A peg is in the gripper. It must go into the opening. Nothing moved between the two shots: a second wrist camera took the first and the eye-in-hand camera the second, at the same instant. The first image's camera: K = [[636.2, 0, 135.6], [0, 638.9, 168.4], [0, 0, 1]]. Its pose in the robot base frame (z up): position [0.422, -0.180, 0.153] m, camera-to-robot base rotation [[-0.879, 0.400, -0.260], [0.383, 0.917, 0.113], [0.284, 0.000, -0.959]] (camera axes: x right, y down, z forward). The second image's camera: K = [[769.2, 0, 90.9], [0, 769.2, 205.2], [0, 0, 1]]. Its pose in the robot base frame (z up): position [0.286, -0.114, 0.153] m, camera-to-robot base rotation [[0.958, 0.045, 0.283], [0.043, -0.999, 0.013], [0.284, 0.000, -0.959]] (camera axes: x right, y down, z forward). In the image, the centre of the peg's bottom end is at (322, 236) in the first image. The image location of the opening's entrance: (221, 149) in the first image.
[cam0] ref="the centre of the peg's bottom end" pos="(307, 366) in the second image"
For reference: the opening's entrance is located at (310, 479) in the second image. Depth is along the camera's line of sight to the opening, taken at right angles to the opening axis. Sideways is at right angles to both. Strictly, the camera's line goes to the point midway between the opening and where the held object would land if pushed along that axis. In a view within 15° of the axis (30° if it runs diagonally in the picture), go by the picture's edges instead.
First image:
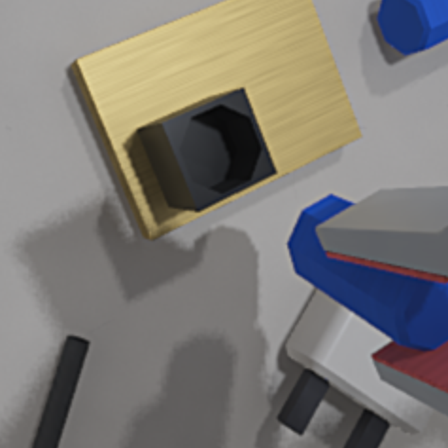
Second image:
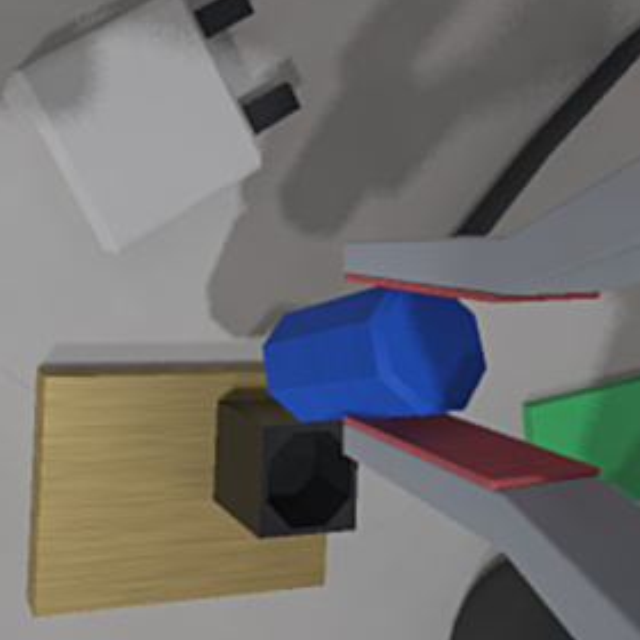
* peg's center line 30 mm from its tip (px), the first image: (438, 301)
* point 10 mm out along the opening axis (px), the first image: (242, 147)
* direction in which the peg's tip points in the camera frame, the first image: [-0.38, -0.26, 0.89]
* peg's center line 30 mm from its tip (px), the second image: (429, 344)
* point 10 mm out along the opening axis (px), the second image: (342, 499)
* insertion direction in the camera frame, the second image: [-0.28, 0.00, 0.96]
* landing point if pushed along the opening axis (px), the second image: (273, 353)
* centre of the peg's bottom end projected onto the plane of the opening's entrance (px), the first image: (293, 231)
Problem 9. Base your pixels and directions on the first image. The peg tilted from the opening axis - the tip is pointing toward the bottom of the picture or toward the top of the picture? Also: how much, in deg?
up, 15°
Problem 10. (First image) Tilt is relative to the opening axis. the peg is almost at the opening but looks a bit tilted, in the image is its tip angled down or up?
its tip is angled up.
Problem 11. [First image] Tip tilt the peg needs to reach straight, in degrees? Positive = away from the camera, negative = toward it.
+8°
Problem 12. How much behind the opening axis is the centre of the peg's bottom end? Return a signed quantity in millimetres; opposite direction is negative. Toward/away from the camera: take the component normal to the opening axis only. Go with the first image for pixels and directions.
19
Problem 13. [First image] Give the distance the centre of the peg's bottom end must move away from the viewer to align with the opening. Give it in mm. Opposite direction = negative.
-19
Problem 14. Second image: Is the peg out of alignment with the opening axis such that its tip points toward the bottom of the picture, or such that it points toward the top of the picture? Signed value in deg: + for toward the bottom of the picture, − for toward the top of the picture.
15
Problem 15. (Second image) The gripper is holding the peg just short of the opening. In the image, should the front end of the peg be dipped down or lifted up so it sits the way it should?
up
